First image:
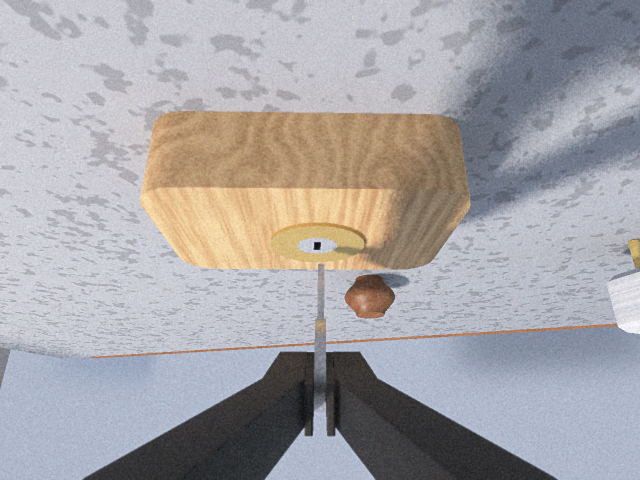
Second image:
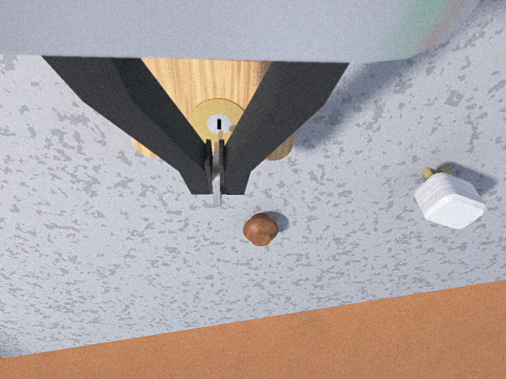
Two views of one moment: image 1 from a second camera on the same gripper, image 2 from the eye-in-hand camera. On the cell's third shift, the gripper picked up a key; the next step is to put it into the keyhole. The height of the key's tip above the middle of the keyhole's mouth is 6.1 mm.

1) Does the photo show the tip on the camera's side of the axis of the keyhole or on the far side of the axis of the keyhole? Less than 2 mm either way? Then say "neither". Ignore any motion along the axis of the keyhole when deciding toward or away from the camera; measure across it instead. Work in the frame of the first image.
neither
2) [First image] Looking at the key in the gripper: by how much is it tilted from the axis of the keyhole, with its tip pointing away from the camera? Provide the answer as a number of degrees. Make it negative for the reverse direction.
-1
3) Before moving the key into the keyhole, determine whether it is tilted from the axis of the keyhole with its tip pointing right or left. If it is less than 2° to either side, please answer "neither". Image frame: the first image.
neither
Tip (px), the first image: [321, 264]
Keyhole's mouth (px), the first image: [317, 245]
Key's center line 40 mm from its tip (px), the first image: [319, 399]
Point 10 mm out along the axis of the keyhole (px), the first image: [317, 275]
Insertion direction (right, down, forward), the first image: [0.00, -0.92, 0.39]
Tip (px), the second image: [221, 132]
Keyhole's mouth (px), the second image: [219, 124]
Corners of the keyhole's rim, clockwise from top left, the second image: [216, 118], [221, 118], [221, 129], [217, 129]
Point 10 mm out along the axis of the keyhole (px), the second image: [218, 135]
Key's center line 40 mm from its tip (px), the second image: [217, 188]
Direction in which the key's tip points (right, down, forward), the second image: [-0.02, -0.73, 0.68]
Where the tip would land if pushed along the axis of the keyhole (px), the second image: [221, 125]
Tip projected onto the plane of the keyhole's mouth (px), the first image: [321, 246]
